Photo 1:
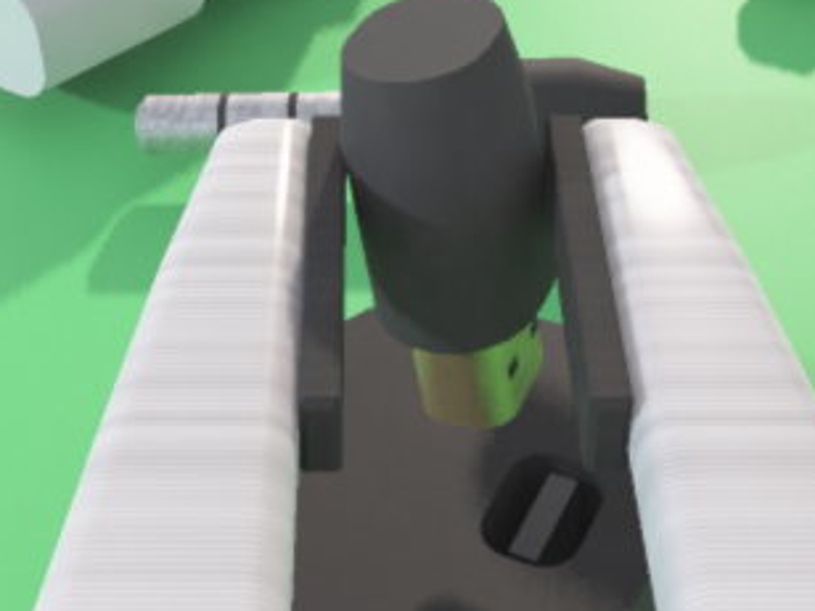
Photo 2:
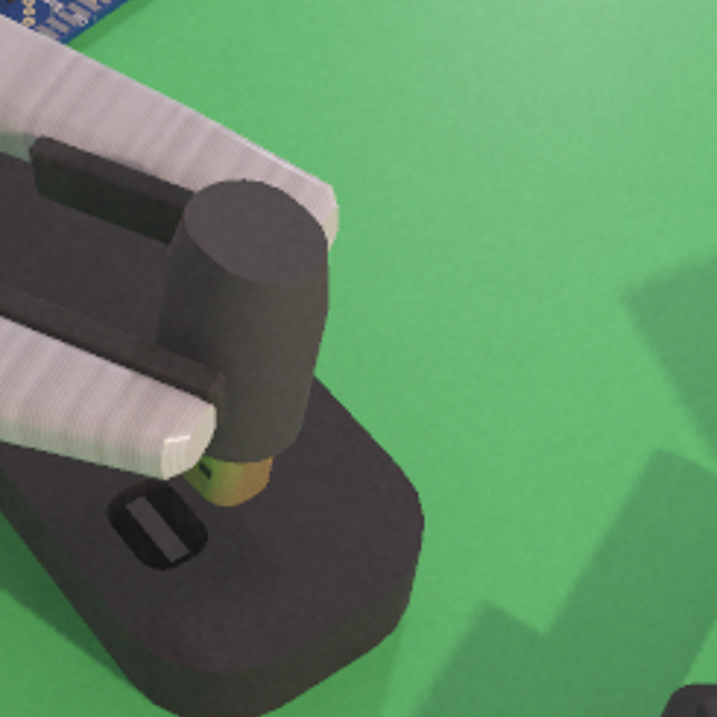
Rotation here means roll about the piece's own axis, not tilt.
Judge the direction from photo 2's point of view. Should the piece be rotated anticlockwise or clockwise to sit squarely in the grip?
Anticlockwise

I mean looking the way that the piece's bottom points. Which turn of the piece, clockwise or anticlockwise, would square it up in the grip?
Anticlockwise

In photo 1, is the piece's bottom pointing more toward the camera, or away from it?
Away

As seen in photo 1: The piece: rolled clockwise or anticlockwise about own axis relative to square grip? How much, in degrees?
Clockwise, 24°
